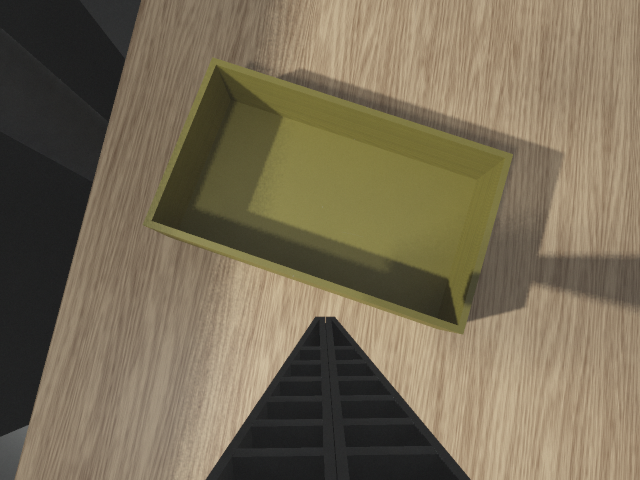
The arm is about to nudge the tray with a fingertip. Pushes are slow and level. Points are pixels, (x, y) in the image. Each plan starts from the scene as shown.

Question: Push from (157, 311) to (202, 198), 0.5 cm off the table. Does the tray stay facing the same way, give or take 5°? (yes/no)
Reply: no

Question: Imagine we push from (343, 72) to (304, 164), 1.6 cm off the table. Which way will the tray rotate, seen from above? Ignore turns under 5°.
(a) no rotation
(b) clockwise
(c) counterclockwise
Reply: c

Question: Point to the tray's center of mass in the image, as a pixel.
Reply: (329, 201)

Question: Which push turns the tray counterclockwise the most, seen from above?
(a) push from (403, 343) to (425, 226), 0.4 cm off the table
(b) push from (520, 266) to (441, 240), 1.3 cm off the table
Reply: (a)

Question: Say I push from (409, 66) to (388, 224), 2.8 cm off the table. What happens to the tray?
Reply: It slides, and turns clockwise by about 35° (seen from above).

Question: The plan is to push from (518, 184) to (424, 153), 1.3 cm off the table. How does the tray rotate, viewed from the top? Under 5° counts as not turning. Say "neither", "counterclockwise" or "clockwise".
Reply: counterclockwise
